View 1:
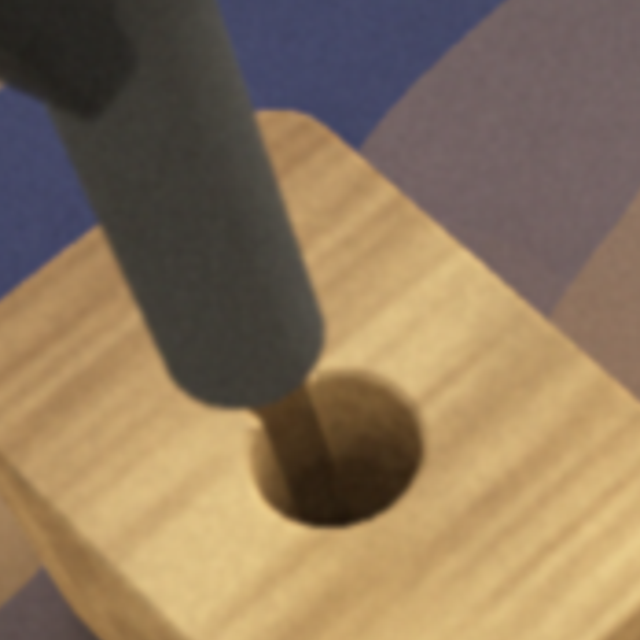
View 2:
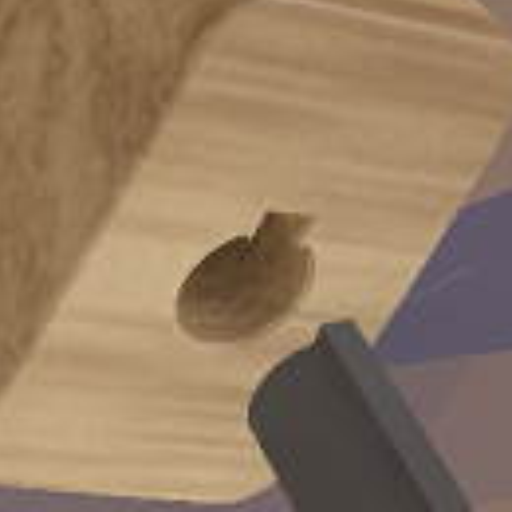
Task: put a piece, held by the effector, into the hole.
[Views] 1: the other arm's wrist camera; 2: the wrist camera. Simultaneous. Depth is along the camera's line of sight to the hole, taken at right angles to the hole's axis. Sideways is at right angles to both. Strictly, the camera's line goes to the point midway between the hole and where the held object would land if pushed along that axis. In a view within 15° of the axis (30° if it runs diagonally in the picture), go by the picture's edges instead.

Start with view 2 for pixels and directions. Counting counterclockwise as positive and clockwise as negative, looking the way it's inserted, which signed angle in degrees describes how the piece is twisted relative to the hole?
17°
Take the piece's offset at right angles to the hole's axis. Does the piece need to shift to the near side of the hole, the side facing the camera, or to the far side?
far
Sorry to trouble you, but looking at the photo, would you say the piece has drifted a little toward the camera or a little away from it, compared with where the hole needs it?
toward
